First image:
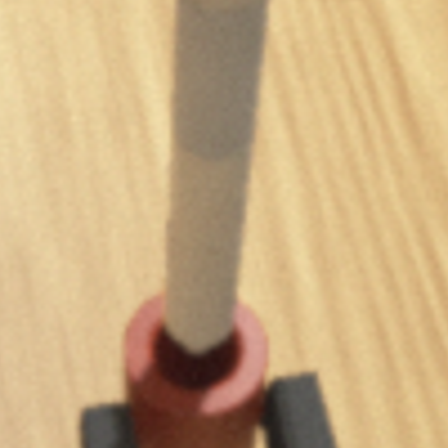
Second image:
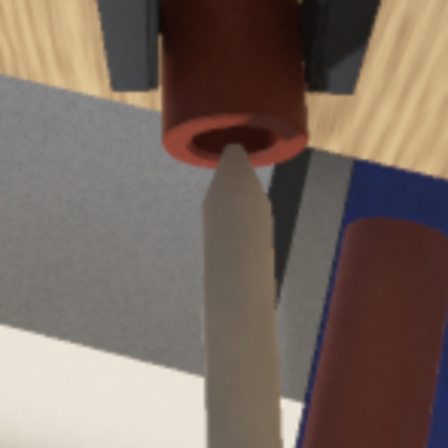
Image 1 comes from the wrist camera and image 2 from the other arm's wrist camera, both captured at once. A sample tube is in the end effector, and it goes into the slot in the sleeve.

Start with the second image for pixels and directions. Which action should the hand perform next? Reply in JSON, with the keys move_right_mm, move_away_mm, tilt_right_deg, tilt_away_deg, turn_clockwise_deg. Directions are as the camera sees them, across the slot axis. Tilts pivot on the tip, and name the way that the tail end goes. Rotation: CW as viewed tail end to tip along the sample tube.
{"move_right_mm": 0.2, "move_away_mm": -0.4, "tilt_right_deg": 0, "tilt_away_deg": 0, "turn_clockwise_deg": 0}
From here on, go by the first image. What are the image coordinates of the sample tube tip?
[197, 344]
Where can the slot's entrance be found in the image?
[195, 347]
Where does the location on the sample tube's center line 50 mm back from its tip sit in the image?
[212, 129]
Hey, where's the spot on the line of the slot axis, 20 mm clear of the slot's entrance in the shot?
[201, 272]
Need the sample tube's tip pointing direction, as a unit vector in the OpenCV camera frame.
[0.01, 0.60, 0.80]
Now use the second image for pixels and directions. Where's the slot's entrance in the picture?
[235, 145]
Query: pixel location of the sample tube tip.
[233, 147]
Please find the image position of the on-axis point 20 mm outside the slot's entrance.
[240, 291]
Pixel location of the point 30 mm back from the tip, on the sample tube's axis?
[241, 373]
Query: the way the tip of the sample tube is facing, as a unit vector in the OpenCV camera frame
[-0.01, -0.92, 0.38]
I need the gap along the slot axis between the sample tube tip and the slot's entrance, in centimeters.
0.02 cm
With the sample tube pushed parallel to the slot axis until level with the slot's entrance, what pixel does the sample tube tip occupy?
[233, 146]
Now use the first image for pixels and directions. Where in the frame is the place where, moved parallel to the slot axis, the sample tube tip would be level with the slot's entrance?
[196, 345]
